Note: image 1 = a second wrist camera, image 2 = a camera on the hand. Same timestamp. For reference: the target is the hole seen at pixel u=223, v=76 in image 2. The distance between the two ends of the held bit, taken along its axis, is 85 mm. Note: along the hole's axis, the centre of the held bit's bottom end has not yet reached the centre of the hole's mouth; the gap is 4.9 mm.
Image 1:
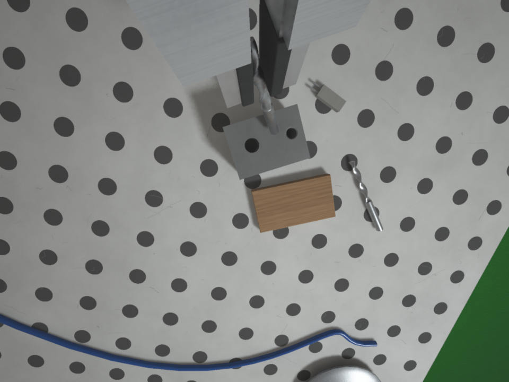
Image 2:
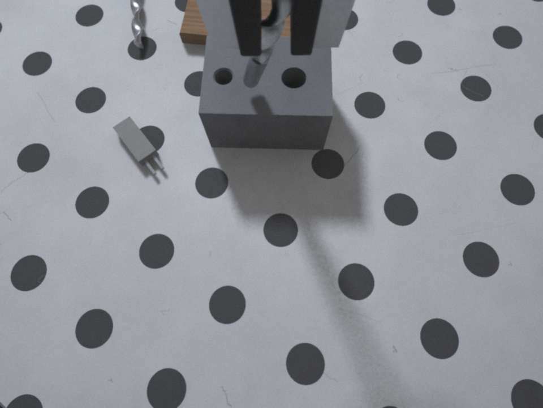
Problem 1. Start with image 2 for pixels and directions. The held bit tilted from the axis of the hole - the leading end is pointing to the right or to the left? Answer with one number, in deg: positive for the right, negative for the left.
-5

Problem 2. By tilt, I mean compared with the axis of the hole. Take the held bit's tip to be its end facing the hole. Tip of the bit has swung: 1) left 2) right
1

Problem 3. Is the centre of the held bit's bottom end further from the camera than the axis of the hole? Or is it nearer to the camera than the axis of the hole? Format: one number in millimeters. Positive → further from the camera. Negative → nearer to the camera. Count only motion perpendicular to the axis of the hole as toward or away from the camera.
-8

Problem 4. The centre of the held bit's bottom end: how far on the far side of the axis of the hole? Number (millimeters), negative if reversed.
-8

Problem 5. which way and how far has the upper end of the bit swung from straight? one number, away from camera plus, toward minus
-25°

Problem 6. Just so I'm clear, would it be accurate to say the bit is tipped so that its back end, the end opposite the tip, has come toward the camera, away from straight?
Yes
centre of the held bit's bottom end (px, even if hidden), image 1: [274, 130]
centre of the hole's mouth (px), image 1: [291, 133]
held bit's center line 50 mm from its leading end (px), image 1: [263, 95]
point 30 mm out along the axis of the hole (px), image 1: [302, 130]
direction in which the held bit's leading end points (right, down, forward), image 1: [0.23, 0.13, 0.97]
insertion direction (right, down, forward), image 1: [-0.06, -0.20, 0.98]
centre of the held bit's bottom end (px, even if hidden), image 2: [250, 80]
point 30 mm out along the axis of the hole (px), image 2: [213, 27]
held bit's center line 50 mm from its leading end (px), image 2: [265, 42]
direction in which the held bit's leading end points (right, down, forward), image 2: [-0.15, -0.10, 0.98]
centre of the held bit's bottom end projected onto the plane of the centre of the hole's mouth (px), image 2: [251, 86]
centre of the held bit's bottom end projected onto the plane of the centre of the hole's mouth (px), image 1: [273, 131]
